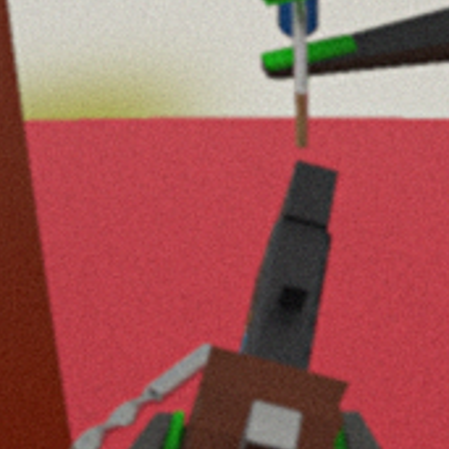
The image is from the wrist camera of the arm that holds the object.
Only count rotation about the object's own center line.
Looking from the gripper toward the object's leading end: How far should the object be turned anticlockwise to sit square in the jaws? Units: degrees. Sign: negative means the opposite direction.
14
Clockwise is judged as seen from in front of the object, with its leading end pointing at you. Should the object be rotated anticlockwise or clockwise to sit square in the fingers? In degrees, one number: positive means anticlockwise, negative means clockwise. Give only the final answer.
-14
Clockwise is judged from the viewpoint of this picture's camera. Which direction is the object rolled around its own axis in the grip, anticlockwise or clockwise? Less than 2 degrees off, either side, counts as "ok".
clockwise
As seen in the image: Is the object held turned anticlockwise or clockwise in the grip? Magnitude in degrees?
clockwise, 14 degrees
